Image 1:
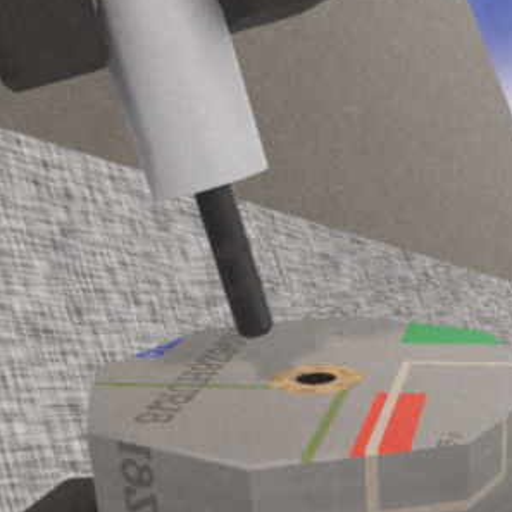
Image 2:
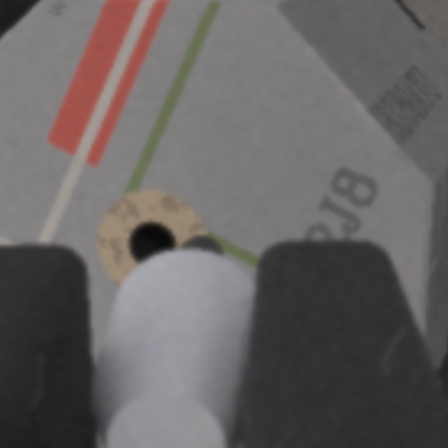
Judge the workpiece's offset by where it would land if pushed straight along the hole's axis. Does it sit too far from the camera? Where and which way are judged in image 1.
No.
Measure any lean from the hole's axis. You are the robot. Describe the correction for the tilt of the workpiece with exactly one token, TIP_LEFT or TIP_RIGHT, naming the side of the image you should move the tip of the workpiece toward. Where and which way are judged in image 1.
TIP_LEFT
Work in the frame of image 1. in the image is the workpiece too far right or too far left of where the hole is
too far left
